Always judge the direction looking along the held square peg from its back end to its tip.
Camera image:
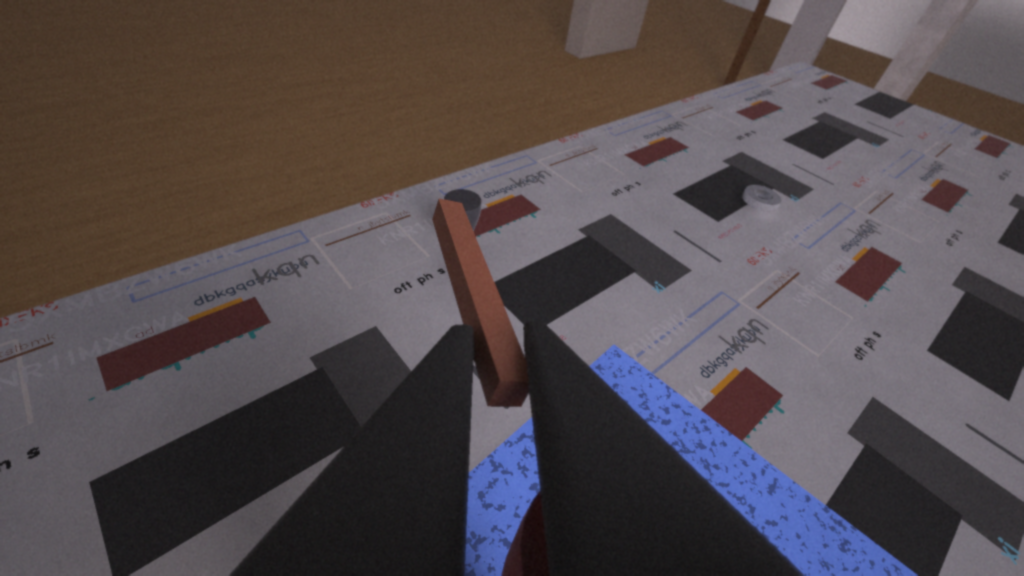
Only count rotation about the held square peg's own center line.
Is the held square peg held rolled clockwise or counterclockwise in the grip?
Clockwise
